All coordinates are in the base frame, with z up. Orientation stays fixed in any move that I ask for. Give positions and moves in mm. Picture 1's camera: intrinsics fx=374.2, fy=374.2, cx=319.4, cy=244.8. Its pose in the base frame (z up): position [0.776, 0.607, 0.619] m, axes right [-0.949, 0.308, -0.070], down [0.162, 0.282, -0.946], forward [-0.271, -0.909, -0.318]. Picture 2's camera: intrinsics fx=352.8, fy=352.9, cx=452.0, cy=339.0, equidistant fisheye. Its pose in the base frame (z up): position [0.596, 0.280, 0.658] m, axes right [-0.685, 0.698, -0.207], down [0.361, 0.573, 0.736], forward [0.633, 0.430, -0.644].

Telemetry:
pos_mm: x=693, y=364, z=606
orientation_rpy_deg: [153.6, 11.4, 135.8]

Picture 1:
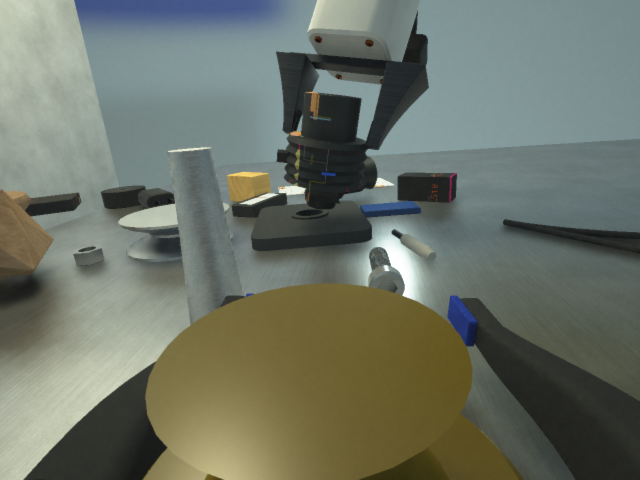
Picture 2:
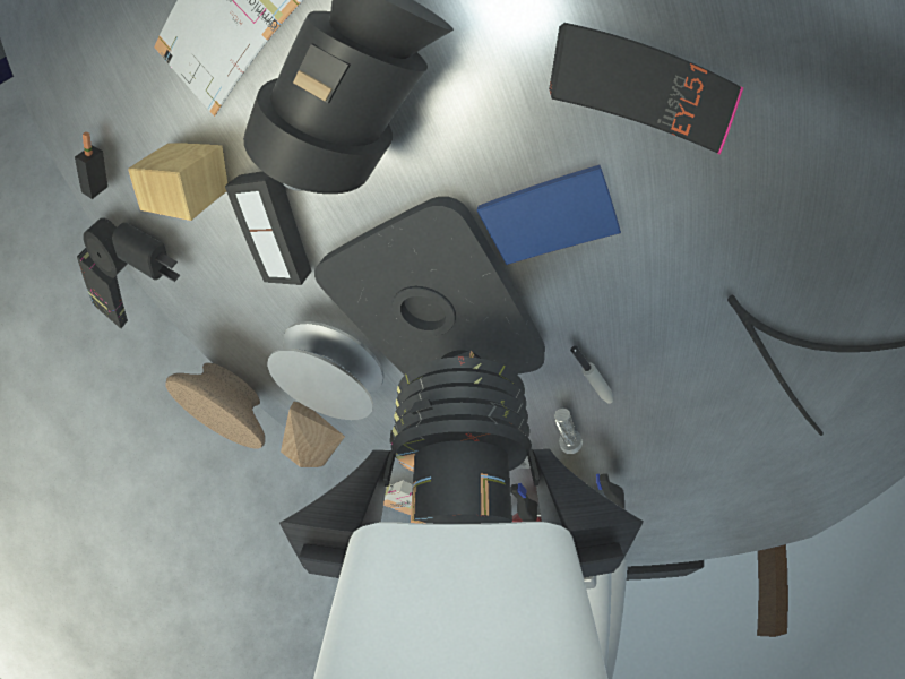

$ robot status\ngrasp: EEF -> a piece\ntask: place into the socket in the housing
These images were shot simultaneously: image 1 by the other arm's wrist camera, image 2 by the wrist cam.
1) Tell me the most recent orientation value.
[153.6, 11.4, 135.8]
